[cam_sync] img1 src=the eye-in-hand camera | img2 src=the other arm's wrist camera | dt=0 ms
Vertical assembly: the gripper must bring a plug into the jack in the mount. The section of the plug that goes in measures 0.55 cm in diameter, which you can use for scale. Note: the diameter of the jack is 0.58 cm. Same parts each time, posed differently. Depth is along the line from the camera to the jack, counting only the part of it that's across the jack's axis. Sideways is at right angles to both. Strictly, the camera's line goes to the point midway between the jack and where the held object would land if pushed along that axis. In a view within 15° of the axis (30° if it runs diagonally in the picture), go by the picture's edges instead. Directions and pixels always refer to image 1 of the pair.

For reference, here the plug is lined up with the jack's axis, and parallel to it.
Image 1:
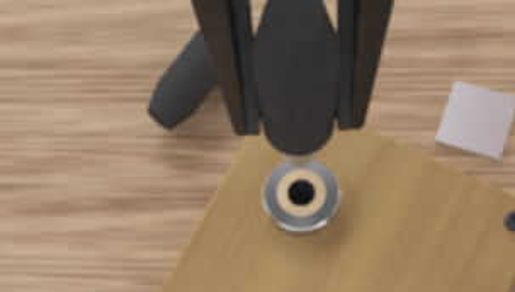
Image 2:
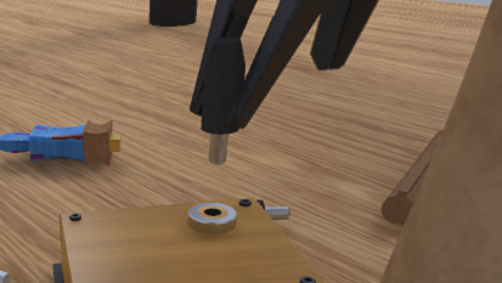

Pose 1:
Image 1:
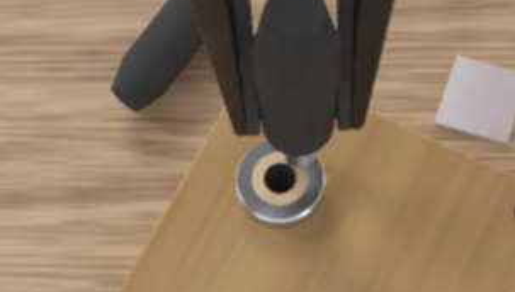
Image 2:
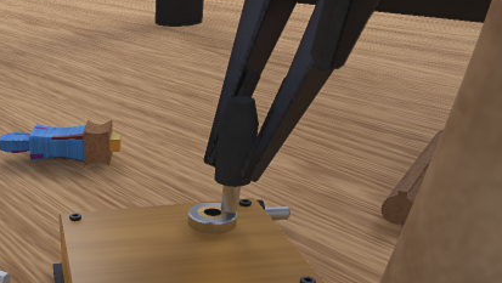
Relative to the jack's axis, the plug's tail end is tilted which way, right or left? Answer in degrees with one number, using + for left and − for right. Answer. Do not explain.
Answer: 0

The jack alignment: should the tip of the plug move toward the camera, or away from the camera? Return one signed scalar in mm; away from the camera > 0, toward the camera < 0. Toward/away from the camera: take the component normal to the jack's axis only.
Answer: -3.7

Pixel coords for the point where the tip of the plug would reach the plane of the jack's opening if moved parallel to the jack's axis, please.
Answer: (299, 156)

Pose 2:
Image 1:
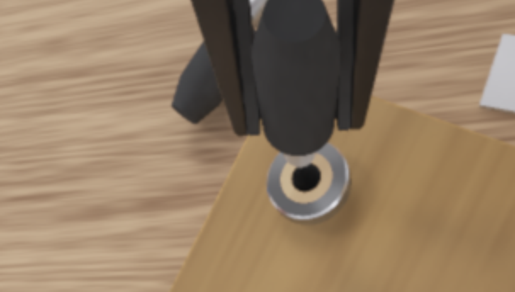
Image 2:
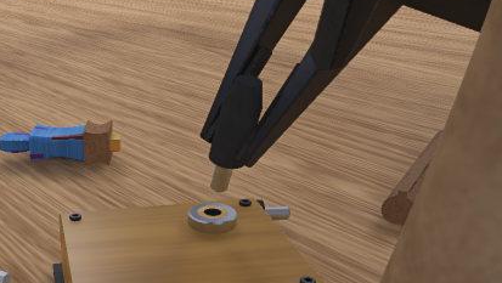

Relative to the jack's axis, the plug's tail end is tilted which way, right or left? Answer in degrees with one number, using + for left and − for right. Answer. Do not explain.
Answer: -11

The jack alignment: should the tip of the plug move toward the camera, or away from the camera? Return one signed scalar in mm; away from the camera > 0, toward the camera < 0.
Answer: -0.5

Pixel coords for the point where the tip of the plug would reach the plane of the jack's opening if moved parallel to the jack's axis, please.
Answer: (309, 172)

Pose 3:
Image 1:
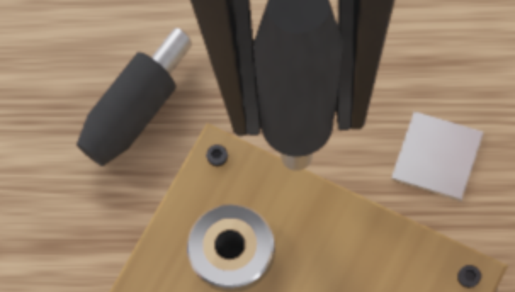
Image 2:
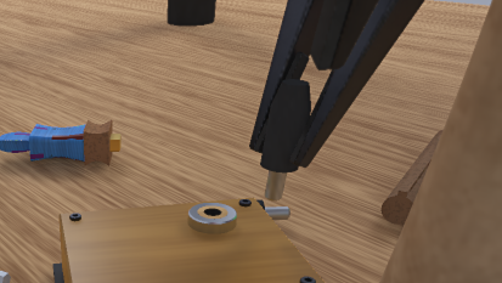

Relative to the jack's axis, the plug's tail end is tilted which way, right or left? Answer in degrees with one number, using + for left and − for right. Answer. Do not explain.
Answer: -2

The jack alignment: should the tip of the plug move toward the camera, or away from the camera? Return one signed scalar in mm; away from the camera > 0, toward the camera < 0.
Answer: -11.1

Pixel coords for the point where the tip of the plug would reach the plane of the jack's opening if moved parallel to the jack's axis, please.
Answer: (297, 171)
